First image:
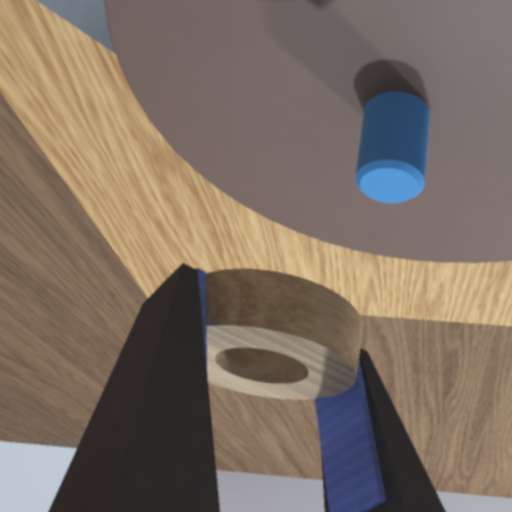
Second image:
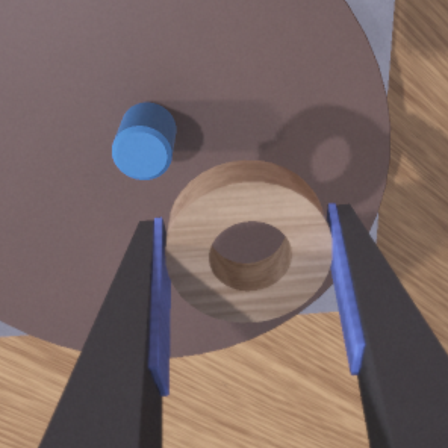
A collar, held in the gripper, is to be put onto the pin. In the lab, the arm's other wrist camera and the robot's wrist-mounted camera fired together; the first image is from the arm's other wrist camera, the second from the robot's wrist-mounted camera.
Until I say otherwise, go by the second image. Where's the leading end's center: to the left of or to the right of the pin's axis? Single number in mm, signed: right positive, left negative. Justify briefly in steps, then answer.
Leading end at [247, 230], pin at [141, 155]
Gap along the axis ≈ 38.6 mm
Pushed straight on, it lands at [240, 150]
Its miss has a component of 98.3 px right
Scale that way ≈ 4.23 px/mm
Offset = 98.3 / 4.23 = 23.2 mm
=> 23.2
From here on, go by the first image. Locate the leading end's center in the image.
[271, 313]
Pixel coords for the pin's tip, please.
[389, 186]
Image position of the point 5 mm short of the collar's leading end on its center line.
[266, 342]
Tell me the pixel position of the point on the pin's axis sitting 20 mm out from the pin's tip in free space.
[380, 272]
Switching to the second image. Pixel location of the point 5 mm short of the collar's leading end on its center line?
[249, 244]
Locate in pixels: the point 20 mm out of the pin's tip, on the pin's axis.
[131, 193]
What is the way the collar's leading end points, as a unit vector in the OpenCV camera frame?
[-0.15, -0.51, 0.85]
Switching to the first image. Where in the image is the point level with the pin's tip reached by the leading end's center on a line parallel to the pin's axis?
[304, 123]
